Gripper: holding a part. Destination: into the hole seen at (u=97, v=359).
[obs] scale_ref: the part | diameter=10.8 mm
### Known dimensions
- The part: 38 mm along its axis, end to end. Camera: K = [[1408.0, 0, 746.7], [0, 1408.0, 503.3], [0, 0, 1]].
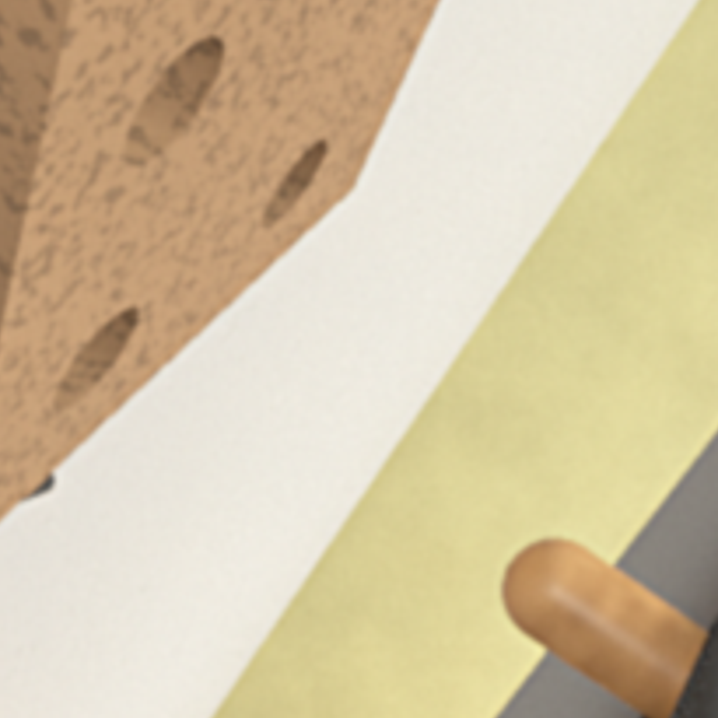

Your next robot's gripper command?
Shift the part 6.1 mm down in the image and 13.2 mm closer to the camera. Then guide it straight in.
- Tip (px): (511, 560)
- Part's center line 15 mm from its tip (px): (632, 643)
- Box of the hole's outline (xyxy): [53, 307, 138, 410]
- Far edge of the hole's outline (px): (111, 367)
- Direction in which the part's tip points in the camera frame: [-0.80, -0.58, -0.16]
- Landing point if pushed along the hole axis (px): (169, 326)
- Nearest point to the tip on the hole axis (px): (479, 617)
